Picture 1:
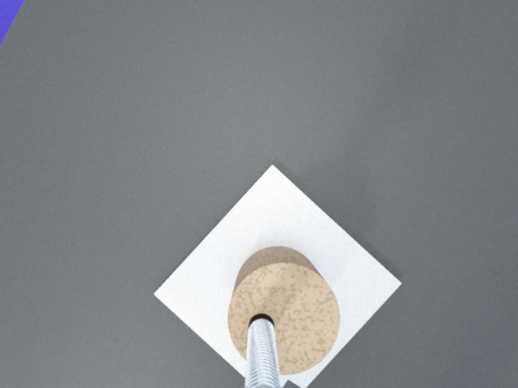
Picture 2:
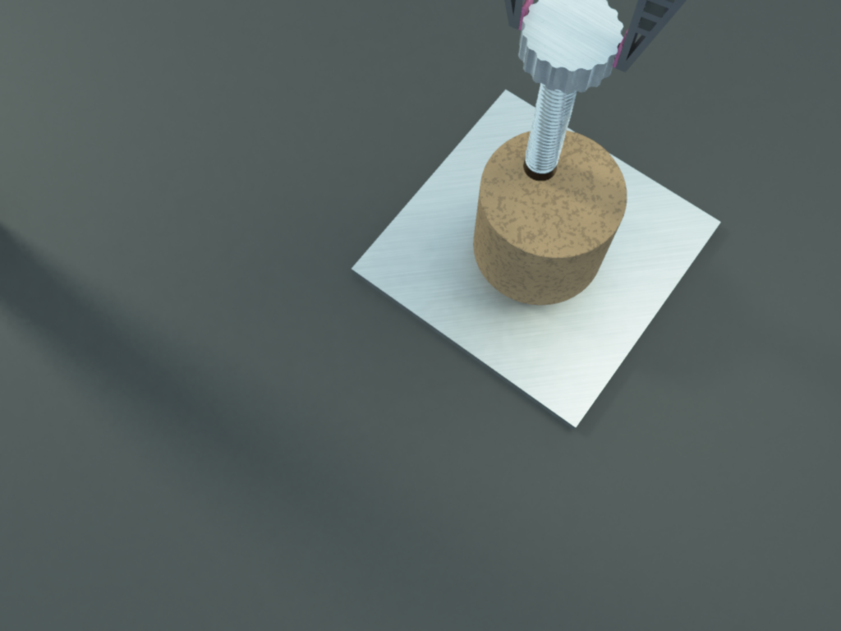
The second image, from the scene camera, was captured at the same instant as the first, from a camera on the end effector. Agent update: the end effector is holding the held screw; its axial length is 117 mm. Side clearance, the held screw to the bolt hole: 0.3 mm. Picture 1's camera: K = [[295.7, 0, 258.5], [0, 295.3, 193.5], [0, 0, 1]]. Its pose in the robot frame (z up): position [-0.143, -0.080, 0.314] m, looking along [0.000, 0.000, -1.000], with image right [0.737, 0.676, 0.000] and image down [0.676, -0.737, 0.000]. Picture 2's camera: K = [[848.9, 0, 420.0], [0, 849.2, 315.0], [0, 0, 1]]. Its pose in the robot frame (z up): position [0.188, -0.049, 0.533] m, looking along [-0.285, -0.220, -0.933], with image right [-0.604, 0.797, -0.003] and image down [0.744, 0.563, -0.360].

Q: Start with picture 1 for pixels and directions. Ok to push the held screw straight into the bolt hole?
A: Yes. It's lined up and straight, so push it straight in.
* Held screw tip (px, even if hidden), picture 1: (261, 331)
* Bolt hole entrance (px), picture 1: (261, 326)
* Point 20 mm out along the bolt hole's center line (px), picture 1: (261, 338)
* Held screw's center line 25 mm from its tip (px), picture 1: (261, 348)
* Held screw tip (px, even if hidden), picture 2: (541, 160)
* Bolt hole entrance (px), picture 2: (540, 166)
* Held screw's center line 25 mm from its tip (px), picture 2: (546, 136)
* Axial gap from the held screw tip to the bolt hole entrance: 7.5 mm
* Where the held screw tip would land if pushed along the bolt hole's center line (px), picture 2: (539, 166)
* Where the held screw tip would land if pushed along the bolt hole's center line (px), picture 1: (261, 326)
